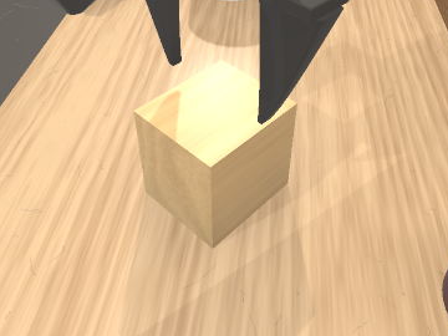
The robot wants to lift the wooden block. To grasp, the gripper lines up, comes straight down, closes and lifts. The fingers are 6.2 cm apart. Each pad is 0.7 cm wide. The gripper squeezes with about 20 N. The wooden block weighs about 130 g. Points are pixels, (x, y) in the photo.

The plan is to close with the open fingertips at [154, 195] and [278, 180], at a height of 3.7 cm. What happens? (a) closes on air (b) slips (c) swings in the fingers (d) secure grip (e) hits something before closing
b
